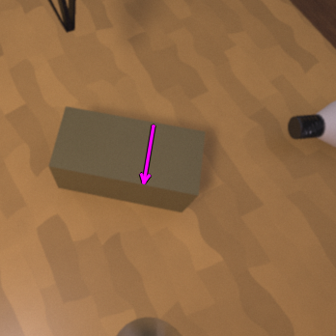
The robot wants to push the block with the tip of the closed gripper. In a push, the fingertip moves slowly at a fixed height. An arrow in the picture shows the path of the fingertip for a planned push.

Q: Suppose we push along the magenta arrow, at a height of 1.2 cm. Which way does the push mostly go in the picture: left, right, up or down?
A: down

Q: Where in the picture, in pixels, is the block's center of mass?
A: (126, 161)

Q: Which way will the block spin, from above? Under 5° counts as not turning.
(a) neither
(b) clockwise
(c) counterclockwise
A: b
